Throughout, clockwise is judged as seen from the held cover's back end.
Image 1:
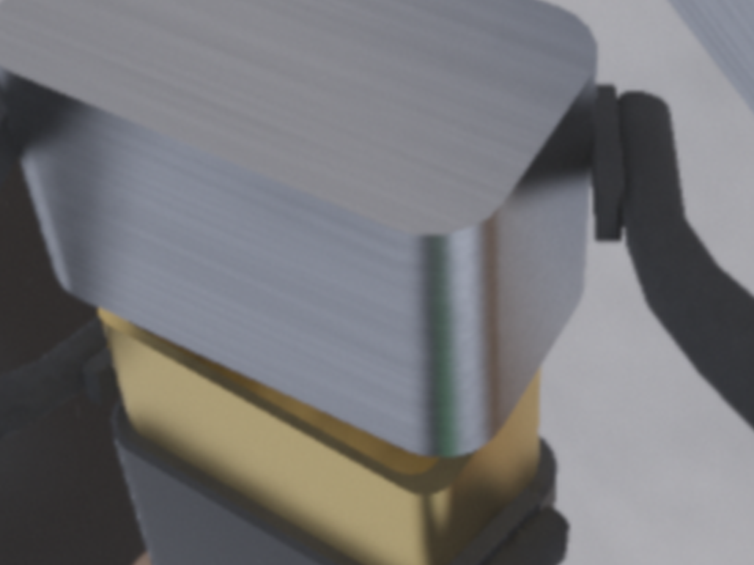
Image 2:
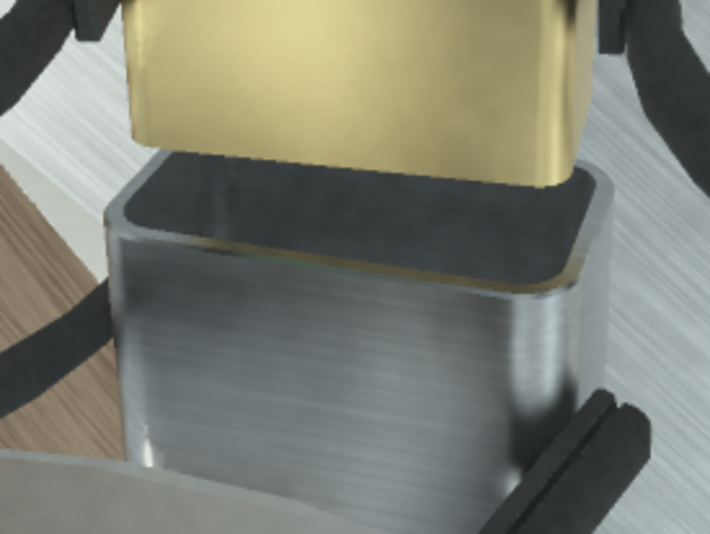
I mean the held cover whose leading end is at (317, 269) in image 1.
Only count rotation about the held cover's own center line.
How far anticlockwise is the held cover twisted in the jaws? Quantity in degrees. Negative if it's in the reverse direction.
-26
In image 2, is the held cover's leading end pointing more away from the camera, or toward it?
toward
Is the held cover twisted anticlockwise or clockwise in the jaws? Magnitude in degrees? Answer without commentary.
26° clockwise
